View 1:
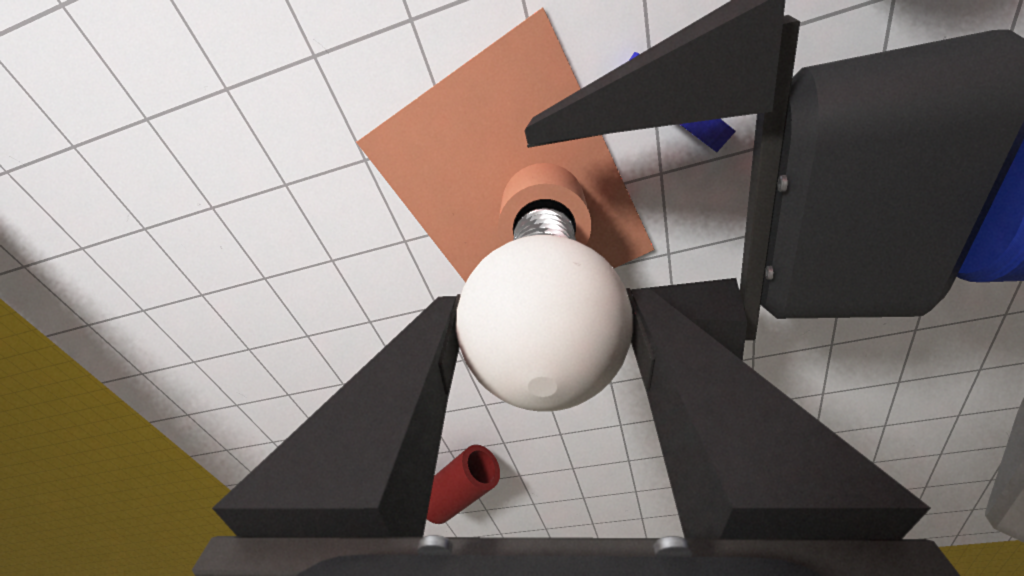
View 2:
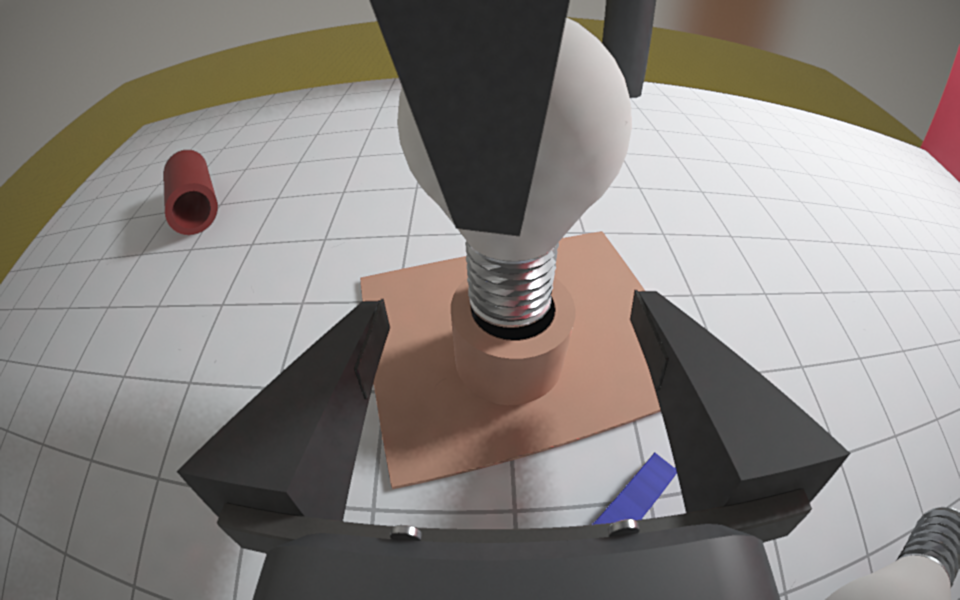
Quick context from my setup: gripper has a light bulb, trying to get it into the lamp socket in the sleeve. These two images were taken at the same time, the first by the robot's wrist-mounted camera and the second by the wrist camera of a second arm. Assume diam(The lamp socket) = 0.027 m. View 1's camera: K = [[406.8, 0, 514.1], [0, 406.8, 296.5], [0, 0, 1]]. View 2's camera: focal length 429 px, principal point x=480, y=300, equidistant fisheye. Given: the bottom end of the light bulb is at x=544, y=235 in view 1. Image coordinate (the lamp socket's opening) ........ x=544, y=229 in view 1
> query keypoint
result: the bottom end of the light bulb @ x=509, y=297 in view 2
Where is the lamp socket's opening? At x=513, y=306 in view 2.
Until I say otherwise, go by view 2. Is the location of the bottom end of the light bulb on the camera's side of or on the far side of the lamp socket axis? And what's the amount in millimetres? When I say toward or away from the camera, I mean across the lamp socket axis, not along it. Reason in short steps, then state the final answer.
View 2: leading end at x=509, y=297, lamp socket at x=513, y=306
View 1: leading end at x=544, y=235, lamp socket at x=544, y=229
Let g be the gap along the axis, d the offset away from view 2's camera, and s the offset to the right in view 2
s ≈ -1.2 mm
In view 2 it looks 2.7 mm out along the axis: 0.66 g + 0.75 d + 0.01 s = 2.7
In view 1 it looks -0.2 mm across the axis (right is positive): -1.0 d - 0.08 s = -0.2
Solving: g = 3.8 mm, d = 0.3 mm
Answer: Far side, 0.3 mm
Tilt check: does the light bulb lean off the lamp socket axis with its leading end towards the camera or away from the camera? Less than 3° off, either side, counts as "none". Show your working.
Leading end at x=509, y=297
20 mm back along its center line: x=511, y=246
If it were straight, that would be at x=512, y=248
The difference has a component of 1.5 px away from the camera
At about 2.35 px/mm, that's 1.5 / 2.35 = 0.6 mm
Its tail end leans asin(0.6 / 20) = 2° that way, so its leading end points towards the camera
Answer: none
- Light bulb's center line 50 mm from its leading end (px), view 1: x=543, y=307
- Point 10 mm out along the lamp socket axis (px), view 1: x=544, y=239
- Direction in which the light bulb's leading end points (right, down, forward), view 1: [0.06, -0.58, 0.81]
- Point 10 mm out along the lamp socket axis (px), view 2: x=514, y=284
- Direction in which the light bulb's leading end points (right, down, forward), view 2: [0.02, 0.70, 0.72]
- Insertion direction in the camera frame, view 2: [0.01, 0.67, 0.74]
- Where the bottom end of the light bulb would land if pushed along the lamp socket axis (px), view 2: x=509, y=305
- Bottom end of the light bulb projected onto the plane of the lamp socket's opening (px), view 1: x=544, y=231
